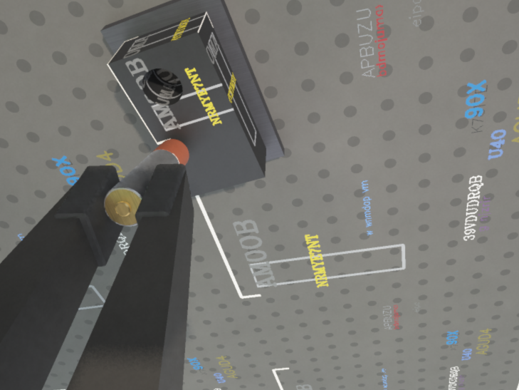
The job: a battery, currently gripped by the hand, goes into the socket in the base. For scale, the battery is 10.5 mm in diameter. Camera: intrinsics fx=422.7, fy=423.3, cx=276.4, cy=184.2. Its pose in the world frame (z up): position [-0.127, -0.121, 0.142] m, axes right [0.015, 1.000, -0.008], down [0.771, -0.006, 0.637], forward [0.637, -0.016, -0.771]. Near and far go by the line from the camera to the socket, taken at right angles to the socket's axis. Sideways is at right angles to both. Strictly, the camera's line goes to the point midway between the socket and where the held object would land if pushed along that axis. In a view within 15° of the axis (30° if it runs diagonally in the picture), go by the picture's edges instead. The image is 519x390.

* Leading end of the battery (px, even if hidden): (173, 153)
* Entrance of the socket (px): (162, 87)
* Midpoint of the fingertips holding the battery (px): (142, 190)
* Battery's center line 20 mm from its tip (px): (155, 173)
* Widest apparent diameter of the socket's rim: 43 px
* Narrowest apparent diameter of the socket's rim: 35 px
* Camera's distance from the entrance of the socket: 13.8 cm
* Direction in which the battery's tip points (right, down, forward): [0.04, -0.36, 0.93]
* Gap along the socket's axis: 2.9 mm
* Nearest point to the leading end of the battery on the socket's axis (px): (160, 91)
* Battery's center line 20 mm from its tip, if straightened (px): (160, 192)
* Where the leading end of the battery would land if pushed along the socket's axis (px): (175, 148)
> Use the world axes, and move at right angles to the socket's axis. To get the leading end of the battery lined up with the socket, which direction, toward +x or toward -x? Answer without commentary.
-x
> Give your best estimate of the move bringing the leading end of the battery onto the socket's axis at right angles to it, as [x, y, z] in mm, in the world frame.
[-22.9, -0.2, 0.0]
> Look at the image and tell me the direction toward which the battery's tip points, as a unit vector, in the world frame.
[0.31, 0.03, -0.95]
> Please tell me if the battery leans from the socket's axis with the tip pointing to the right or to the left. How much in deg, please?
Right, 10°
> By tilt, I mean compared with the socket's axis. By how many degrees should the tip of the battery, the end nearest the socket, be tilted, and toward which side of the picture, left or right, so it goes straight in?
10° to the left
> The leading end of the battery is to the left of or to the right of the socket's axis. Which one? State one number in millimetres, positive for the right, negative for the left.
10.8
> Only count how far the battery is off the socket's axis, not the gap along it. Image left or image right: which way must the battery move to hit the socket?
Image left
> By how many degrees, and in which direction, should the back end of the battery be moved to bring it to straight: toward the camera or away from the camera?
16°, away from the camera
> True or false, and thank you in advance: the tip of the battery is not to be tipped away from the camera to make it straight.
True
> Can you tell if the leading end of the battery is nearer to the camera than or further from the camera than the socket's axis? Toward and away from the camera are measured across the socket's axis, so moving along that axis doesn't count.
Further
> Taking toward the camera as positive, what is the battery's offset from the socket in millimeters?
-20.2 mm
